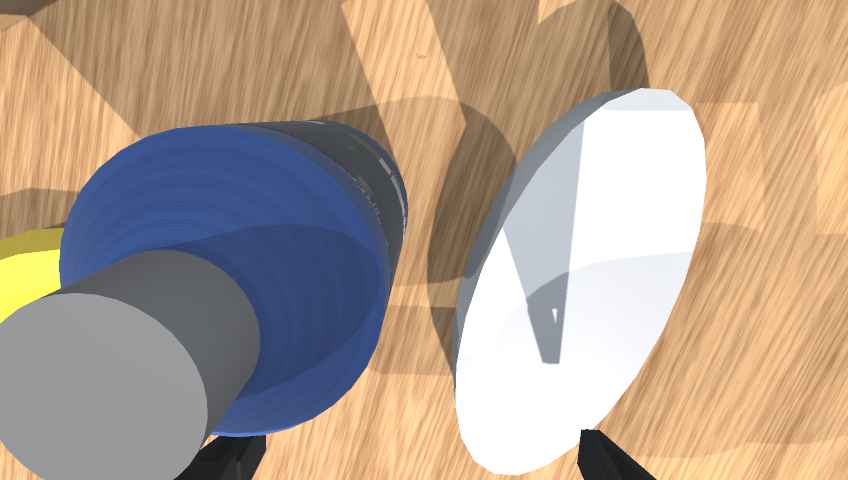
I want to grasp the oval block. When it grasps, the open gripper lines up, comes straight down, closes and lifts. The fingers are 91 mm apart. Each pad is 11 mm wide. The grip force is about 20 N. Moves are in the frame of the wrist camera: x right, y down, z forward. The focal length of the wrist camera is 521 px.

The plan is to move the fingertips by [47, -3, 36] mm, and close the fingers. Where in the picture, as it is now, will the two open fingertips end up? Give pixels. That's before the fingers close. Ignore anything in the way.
[427, 388] and [681, 399]

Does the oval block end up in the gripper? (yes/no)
yes
